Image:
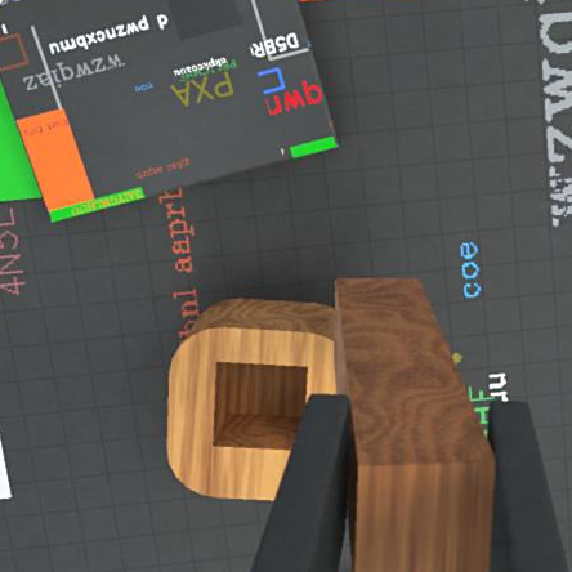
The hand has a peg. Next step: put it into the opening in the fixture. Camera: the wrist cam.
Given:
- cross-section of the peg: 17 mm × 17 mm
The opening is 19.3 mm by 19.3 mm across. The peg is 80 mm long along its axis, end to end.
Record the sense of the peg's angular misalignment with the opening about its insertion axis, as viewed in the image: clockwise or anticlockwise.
anticlockwise
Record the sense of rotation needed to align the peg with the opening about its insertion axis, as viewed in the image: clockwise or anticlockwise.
clockwise
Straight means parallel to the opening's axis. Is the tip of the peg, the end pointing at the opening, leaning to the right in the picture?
No
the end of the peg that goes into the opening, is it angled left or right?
left
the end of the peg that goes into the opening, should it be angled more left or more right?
right
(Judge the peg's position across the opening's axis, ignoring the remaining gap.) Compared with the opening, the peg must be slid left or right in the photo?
Left
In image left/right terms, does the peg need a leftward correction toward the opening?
Yes
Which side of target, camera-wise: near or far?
Near.
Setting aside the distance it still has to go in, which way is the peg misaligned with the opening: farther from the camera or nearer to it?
Nearer
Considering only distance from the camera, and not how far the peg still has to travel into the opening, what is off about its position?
It is too close to the camera
